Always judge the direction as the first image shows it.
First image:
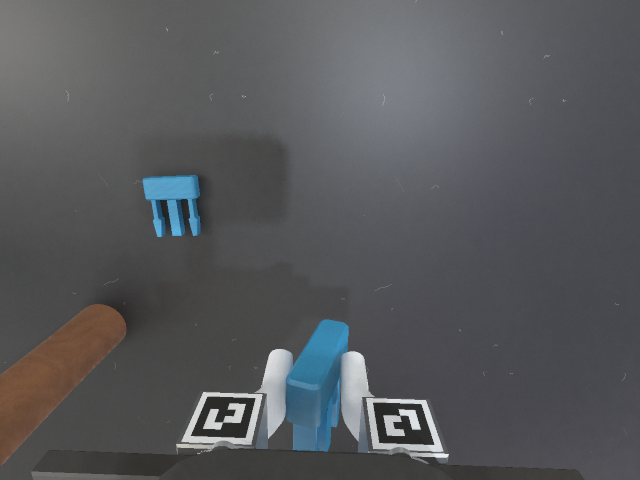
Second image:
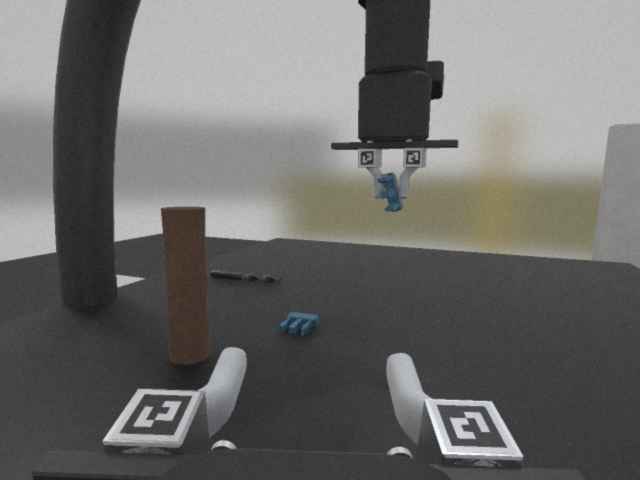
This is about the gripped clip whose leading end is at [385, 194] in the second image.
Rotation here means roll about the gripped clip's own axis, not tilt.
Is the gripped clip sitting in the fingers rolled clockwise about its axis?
Yes
